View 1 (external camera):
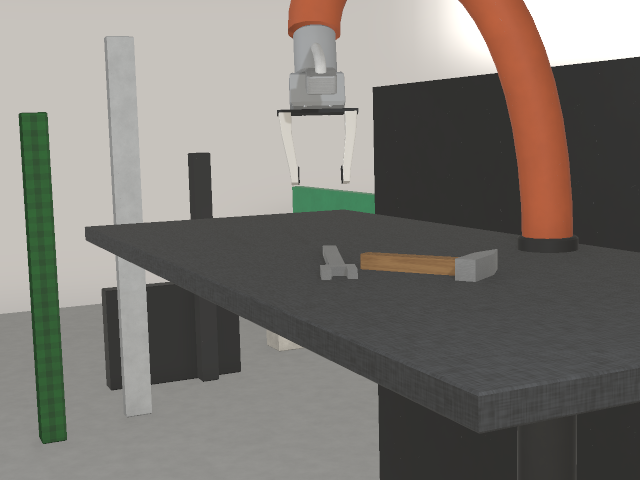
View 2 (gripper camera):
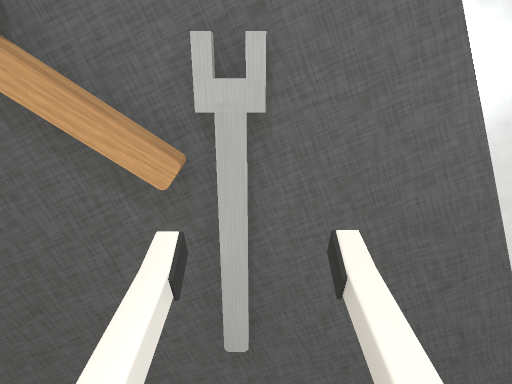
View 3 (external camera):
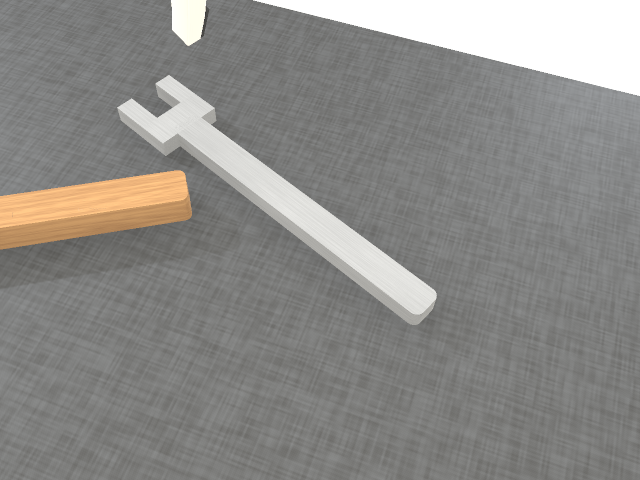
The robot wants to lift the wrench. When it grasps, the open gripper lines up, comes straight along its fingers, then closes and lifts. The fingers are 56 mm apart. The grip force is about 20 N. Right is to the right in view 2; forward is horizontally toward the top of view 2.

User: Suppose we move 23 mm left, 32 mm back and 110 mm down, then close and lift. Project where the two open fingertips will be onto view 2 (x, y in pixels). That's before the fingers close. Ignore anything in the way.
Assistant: [187, 208] and [263, 207]

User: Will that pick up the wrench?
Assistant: Yes.
